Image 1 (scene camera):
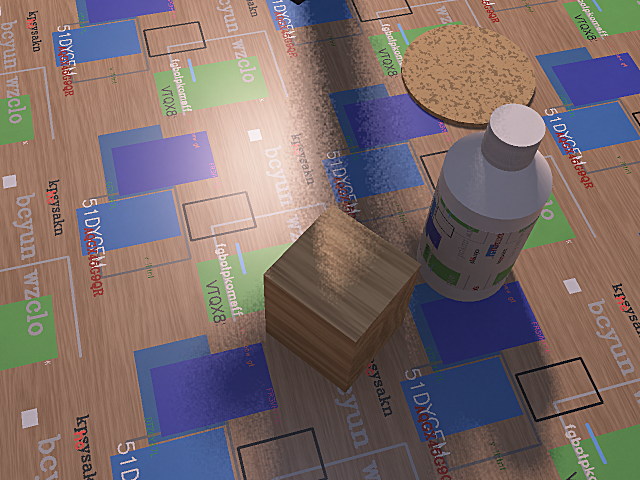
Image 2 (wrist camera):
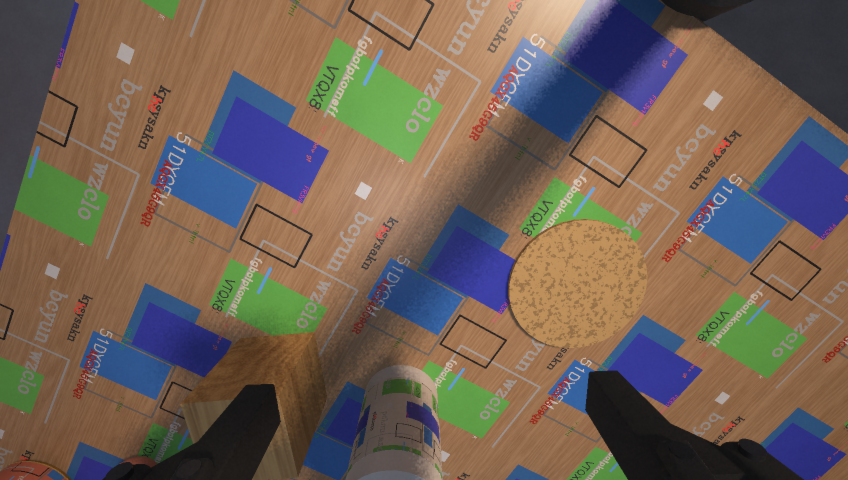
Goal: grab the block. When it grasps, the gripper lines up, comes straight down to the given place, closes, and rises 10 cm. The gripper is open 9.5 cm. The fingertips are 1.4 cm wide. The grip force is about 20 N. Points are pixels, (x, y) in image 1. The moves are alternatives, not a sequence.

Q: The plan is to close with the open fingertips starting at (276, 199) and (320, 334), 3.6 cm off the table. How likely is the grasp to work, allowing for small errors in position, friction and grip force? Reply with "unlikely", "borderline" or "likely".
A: unlikely

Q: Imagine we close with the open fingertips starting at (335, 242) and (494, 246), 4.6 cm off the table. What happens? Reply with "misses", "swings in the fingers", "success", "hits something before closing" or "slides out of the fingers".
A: hits something before closing

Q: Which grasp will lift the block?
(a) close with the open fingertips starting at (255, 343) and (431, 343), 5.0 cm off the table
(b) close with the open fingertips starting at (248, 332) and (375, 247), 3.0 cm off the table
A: (b)

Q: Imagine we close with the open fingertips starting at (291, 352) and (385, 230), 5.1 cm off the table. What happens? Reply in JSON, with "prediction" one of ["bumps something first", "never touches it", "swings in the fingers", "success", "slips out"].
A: {"prediction": "success"}

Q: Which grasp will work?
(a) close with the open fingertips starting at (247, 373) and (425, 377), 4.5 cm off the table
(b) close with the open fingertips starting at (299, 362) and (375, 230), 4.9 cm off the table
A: (b)

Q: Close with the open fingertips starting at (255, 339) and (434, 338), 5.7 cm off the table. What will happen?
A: It slips out as the fingers close.

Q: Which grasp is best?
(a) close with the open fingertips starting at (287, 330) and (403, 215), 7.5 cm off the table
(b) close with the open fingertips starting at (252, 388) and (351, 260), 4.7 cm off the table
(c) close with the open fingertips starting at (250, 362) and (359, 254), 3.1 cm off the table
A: (c)

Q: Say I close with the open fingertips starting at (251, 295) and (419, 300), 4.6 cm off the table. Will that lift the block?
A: Yes.

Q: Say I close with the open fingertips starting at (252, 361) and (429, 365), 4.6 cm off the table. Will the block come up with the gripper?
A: No
